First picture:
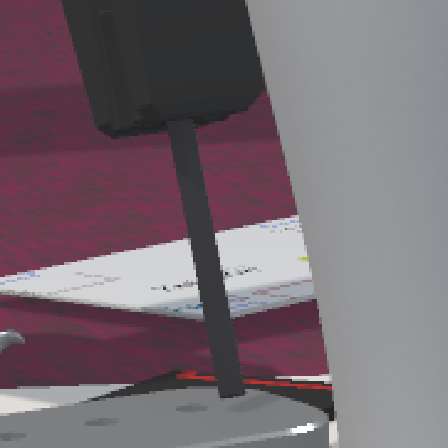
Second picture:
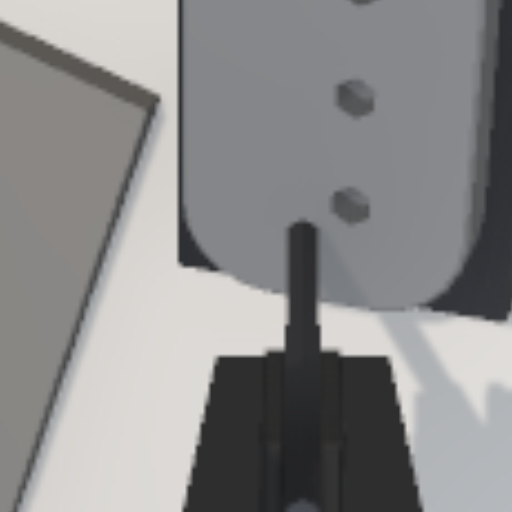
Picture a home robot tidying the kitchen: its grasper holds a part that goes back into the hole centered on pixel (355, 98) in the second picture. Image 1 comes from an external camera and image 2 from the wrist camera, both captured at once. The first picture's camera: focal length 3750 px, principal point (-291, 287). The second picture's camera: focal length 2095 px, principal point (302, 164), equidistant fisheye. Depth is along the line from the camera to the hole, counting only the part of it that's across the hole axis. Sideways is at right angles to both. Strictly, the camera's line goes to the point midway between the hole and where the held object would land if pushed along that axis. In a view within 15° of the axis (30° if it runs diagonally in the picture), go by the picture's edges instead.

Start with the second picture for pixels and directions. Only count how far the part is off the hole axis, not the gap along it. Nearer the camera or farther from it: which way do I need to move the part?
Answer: Nearer the camera.

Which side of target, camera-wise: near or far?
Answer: Far.

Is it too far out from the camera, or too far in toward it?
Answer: Too far out from the camera, 14.9 mm.

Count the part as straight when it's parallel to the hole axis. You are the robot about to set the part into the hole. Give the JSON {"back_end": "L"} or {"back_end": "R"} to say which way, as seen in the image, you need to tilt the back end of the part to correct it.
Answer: {"back_end": "L"}

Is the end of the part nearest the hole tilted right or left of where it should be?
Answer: left
